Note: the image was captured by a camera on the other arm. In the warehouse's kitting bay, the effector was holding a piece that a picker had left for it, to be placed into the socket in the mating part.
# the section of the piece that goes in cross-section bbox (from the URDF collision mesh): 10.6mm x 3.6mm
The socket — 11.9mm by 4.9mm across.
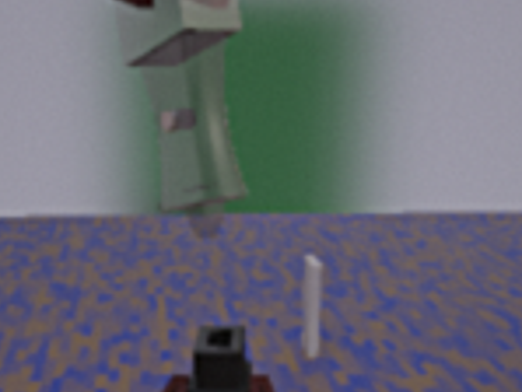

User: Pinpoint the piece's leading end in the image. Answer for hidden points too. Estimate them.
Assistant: (207, 238)
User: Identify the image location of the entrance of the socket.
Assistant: (219, 338)
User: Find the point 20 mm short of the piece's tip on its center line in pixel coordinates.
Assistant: (191, 129)
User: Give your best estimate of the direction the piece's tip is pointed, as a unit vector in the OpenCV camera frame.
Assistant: [0.13, 0.98, 0.16]
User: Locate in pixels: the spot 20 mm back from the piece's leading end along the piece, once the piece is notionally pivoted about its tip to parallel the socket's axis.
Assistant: (203, 128)
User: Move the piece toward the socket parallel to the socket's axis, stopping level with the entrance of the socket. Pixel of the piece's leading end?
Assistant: (210, 338)
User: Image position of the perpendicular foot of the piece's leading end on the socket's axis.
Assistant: (217, 238)
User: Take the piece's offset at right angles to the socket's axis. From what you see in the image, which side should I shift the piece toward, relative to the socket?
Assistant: The right
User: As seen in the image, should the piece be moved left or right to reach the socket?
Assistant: Right
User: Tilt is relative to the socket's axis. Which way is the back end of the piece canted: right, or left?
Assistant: It's canted left.
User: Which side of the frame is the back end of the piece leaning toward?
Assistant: Left
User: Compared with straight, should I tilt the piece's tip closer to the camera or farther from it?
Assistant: Farther from the camera.
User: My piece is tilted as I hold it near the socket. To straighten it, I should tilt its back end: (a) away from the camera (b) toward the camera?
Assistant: b
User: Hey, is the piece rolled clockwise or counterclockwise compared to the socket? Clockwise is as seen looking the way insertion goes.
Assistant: Counterclockwise
